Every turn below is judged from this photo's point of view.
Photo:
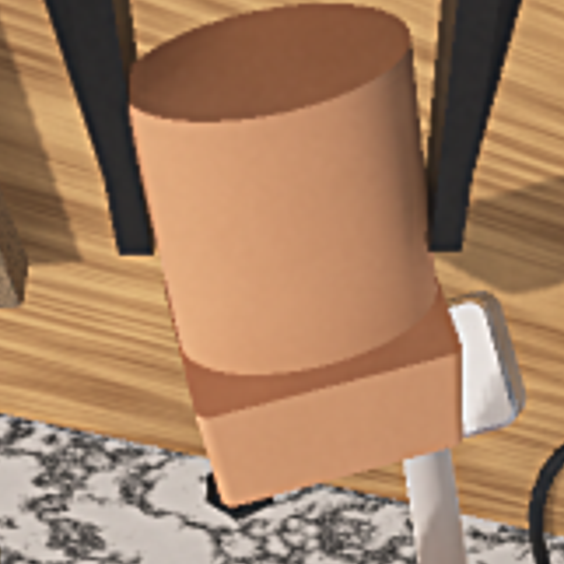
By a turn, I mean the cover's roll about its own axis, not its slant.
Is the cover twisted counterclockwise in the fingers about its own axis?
yes
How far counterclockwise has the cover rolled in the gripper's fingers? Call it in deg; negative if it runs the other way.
+12.5
